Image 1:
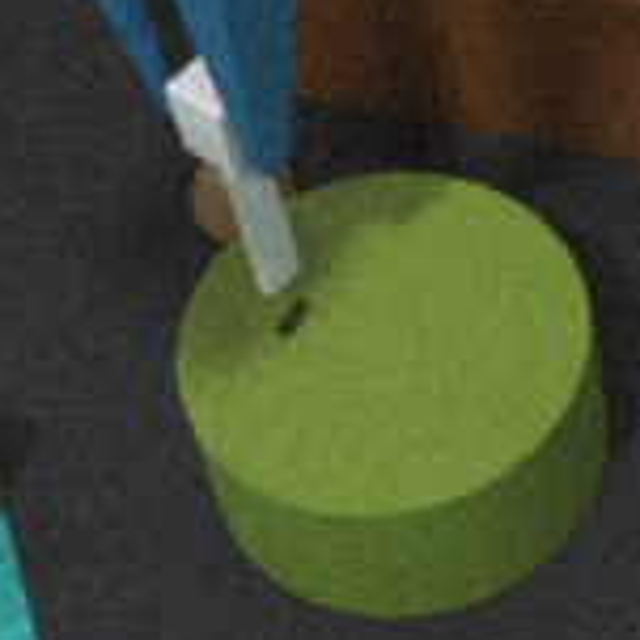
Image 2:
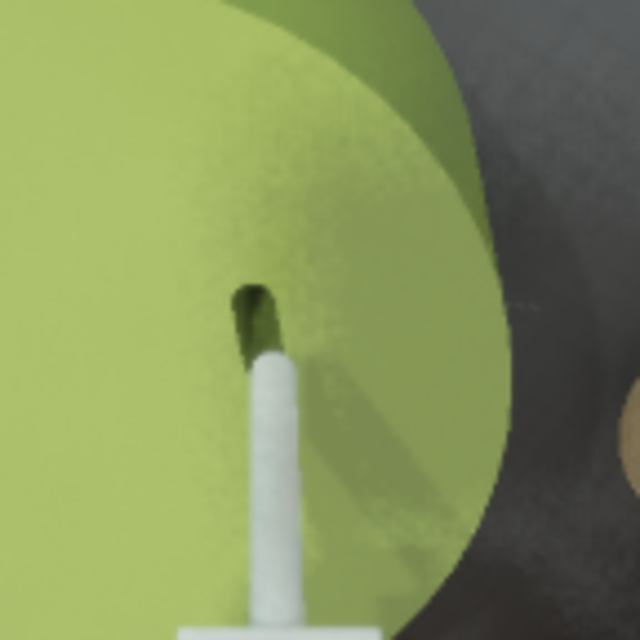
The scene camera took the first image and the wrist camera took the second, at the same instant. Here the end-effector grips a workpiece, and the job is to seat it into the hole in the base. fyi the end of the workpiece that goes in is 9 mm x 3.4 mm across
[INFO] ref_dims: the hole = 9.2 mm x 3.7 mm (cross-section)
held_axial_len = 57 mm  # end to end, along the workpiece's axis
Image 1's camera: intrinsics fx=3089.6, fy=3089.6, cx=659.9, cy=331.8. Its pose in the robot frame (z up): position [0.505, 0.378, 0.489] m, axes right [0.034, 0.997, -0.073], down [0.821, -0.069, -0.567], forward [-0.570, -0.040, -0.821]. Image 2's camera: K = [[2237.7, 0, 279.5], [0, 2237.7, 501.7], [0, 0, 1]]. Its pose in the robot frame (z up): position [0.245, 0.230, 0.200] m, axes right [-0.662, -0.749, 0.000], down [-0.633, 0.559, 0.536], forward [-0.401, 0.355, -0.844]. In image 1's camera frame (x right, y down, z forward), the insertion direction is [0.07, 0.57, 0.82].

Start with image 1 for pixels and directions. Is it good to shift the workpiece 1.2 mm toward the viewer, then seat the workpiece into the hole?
No. Turn the workpiece 10° anticlockwise, as seen from its rear end. Then make that move, and guide it straight in.
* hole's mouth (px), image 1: (294, 317)
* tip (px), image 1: (280, 278)
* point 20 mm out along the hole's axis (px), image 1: (274, 252)
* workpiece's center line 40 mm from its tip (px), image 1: (236, 139)
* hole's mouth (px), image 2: (258, 332)
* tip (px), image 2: (273, 400)
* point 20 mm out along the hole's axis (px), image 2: (256, 457)
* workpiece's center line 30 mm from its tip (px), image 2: (277, 619)
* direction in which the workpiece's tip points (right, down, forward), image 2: [-0.01, -0.53, 0.84]
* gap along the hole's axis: 10.7 mm
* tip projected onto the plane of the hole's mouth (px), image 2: (273, 336)
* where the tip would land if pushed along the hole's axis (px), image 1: (290, 312)
